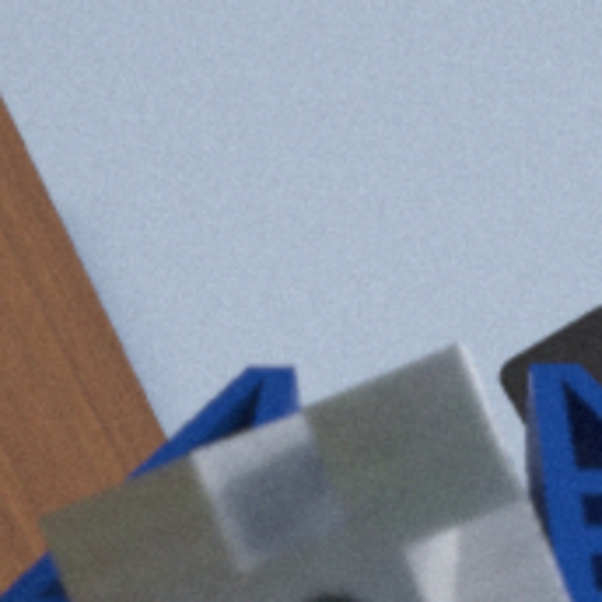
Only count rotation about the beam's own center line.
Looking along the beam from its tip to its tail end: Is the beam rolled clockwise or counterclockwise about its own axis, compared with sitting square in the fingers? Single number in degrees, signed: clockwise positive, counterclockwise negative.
22
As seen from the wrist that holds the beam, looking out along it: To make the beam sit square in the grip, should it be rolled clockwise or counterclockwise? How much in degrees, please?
22° clockwise
